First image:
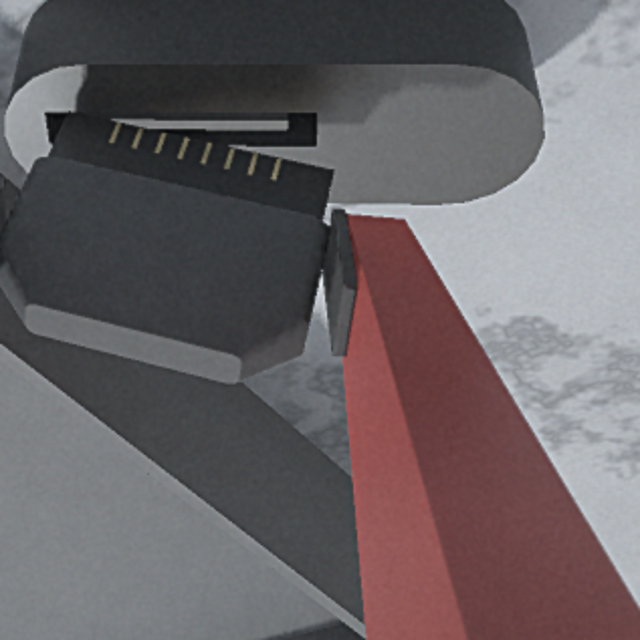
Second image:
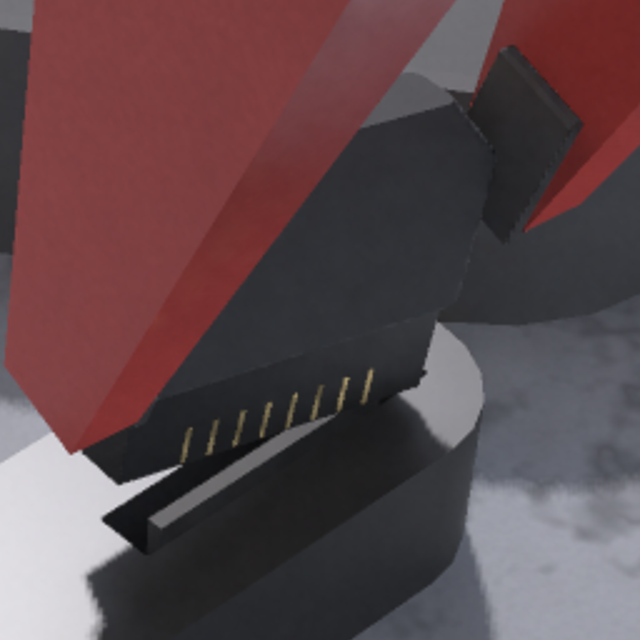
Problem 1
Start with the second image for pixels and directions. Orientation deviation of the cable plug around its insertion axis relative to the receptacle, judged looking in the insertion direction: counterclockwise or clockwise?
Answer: clockwise
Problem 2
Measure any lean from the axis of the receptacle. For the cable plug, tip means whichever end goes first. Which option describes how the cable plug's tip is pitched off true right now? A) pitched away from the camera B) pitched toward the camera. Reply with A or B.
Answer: B
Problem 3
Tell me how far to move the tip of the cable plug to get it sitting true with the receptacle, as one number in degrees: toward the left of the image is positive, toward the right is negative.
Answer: -7°
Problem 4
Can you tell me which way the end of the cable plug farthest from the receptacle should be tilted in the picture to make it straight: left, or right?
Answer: Left
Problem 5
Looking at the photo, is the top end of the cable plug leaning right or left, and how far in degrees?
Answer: Right, 7°
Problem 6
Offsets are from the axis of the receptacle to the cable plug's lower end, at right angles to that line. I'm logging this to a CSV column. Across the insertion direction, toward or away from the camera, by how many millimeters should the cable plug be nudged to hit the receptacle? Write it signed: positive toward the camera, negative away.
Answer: -2.0
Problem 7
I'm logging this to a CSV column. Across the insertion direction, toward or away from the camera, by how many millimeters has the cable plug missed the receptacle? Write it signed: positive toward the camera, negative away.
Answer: 2.0
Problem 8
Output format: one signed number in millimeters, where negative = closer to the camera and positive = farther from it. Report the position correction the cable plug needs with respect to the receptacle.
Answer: 2.0
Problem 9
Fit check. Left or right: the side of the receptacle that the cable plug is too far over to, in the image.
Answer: Left
